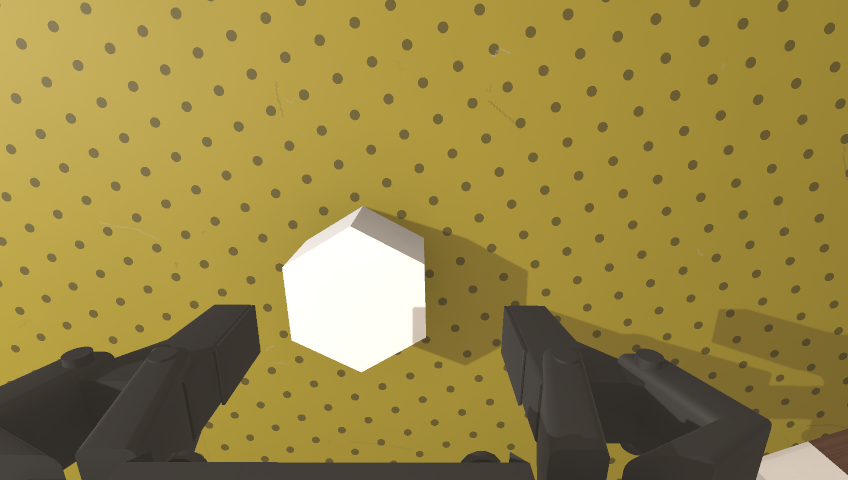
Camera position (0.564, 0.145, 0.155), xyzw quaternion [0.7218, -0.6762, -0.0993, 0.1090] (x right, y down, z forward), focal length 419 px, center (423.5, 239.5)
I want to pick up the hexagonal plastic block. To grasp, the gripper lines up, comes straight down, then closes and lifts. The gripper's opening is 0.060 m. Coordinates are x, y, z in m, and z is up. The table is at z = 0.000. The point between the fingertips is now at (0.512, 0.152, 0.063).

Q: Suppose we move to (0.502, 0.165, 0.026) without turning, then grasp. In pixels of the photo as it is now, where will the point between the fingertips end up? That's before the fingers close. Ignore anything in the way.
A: (353, 298)

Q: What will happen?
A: It's held firmly, and lifts cleanly.

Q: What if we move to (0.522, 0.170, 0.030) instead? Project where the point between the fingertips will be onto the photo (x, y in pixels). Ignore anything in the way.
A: (336, 245)

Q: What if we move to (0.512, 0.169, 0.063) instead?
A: (314, 325)

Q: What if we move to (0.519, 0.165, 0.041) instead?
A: (344, 266)

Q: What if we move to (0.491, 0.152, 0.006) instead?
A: (392, 303)

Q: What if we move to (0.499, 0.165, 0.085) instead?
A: (305, 436)

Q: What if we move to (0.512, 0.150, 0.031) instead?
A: (397, 280)

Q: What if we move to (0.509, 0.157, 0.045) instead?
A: (371, 308)
